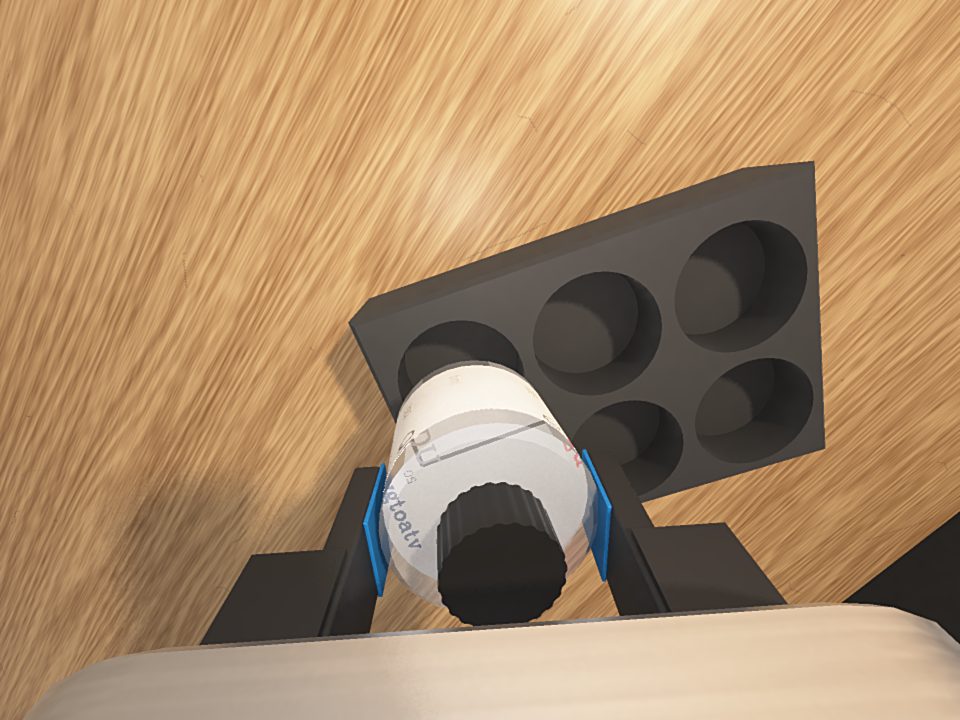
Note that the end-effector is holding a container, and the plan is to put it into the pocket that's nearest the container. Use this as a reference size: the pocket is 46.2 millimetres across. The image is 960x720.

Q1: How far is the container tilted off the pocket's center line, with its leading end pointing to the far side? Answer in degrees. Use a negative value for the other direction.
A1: 5
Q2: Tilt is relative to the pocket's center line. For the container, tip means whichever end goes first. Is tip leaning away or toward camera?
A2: away
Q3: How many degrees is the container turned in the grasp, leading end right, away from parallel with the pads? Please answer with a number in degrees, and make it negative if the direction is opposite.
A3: -5
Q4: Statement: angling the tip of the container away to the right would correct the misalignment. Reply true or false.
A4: true
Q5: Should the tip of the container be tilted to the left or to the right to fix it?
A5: The tip should be tilted to the right.
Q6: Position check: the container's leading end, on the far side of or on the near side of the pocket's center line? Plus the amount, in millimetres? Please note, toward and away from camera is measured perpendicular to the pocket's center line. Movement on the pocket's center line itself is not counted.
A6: 2.3 mm to the far side
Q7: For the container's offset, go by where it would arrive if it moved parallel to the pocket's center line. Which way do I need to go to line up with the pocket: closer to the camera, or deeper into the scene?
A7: Closer to the camera.
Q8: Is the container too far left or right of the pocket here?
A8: right
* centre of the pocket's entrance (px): (461, 381)
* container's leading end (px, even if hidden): (472, 430)
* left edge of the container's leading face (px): (403, 435)
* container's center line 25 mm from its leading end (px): (481, 475)
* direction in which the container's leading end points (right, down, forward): [-0.11, -0.28, 0.95]
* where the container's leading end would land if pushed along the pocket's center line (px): (469, 387)
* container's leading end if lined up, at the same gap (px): (462, 423)
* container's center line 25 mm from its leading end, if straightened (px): (474, 482)
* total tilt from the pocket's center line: 6 degrees
